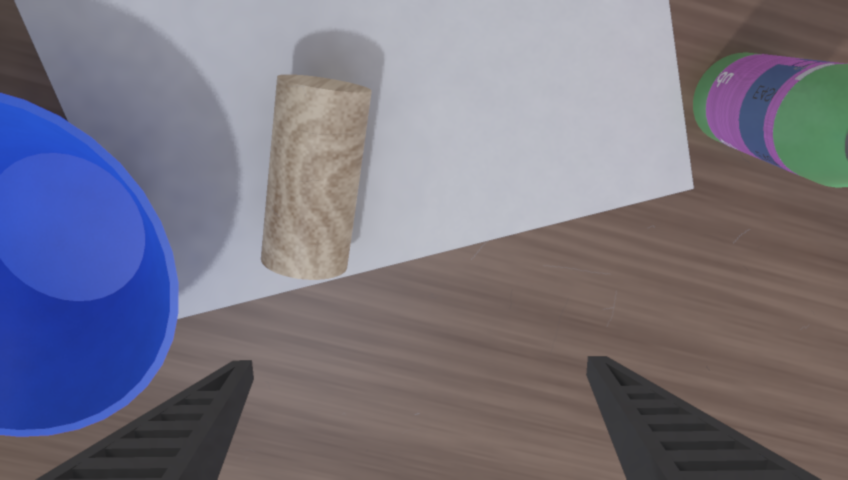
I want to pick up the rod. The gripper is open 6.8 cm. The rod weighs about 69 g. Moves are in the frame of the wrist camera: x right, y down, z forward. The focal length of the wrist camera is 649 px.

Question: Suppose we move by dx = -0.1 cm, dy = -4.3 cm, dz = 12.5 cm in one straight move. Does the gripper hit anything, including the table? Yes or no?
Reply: No

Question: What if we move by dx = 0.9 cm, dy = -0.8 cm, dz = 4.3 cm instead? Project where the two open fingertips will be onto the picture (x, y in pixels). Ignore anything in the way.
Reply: [327, 308] and [579, 306]

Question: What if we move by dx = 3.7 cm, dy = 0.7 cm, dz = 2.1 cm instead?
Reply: [434, 382] and [721, 379]
